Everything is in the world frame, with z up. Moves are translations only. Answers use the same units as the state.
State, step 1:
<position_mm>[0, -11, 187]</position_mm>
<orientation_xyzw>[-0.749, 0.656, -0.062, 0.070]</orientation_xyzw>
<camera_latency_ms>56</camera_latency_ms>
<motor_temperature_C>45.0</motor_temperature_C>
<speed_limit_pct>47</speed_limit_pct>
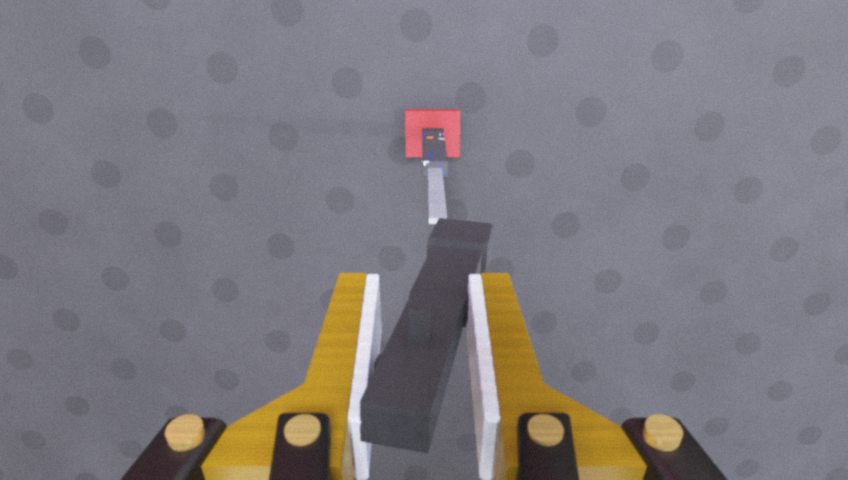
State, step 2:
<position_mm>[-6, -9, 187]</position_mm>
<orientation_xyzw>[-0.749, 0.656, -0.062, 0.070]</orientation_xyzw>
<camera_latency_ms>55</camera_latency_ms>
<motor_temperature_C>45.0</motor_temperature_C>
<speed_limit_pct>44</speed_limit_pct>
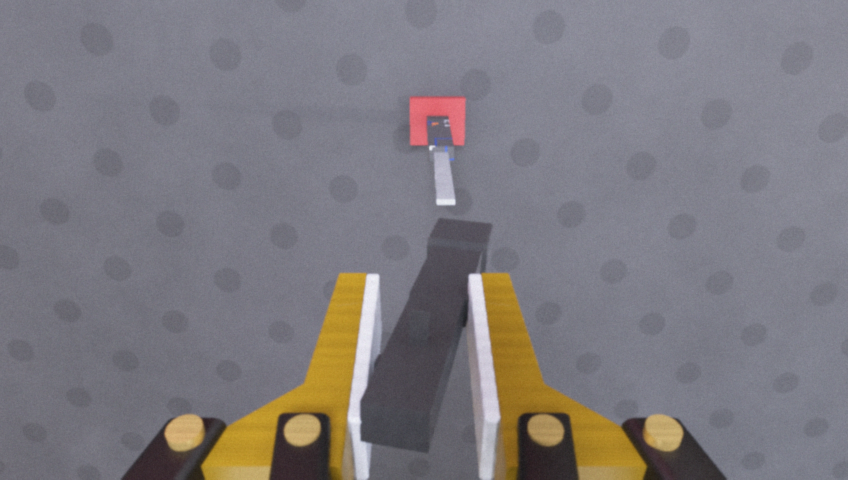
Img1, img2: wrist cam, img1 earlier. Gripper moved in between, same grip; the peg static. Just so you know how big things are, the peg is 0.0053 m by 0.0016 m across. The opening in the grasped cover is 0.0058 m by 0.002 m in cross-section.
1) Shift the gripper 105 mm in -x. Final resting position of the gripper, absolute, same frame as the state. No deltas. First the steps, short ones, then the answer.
Now at [-6, -9, 187]
Move by [-105, 0, 0]
x: -6 - 105 = -111
y: -9 + 0 = -9
z: 187 + 0 = 187
Answer: [-111, -9, 187]
